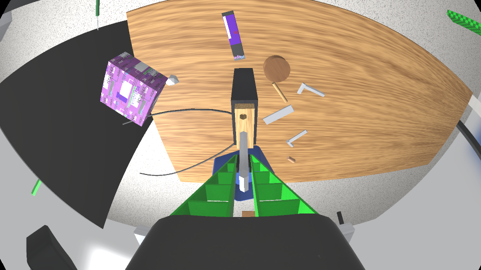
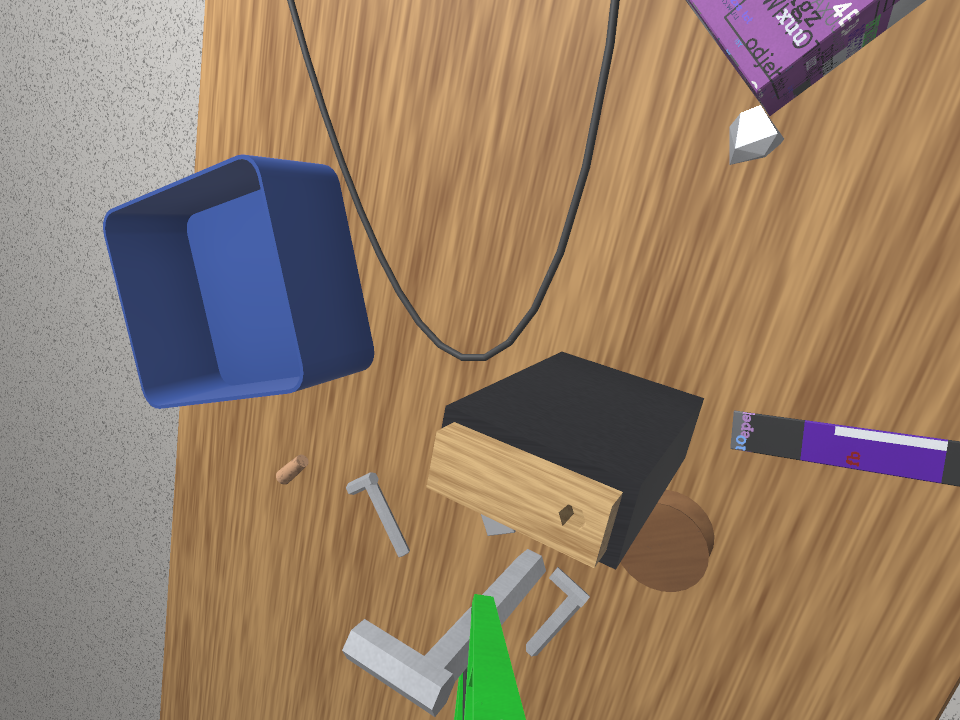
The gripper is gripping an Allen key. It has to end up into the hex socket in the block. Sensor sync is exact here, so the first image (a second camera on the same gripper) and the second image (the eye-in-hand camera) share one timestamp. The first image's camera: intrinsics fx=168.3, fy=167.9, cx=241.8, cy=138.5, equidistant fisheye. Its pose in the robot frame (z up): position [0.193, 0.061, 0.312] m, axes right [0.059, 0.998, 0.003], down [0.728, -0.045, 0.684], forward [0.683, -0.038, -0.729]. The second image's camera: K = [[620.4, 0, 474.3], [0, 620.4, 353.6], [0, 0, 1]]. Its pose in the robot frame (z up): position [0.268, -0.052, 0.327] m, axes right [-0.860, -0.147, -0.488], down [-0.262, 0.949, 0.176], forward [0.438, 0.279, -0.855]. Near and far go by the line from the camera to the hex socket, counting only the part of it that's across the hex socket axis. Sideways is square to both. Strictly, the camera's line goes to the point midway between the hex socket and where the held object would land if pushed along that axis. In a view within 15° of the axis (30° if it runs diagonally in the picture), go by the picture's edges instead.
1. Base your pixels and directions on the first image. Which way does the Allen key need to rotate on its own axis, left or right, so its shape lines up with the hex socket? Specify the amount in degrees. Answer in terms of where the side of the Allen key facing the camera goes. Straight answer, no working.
0 deg
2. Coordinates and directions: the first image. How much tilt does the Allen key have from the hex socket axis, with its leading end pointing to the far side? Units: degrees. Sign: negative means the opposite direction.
0
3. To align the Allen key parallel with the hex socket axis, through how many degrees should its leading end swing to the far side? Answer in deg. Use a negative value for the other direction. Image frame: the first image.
0
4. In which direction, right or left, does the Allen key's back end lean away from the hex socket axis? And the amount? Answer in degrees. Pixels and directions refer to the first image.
0 deg
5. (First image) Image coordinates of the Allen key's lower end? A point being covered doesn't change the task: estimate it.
(243, 133)
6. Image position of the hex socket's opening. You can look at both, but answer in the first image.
(243, 116)
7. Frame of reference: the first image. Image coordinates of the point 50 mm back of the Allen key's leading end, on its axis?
(243, 170)
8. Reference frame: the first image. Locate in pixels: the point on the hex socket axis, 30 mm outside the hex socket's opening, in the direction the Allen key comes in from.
(243, 132)
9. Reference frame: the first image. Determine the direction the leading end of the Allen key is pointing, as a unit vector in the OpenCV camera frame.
[0.00, -0.68, 0.73]
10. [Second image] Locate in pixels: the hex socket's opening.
(572, 518)
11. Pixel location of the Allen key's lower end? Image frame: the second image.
(532, 563)
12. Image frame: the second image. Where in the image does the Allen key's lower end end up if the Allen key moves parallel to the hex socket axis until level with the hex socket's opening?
(571, 518)
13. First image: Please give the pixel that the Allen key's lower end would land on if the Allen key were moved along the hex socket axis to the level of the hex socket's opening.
(243, 116)
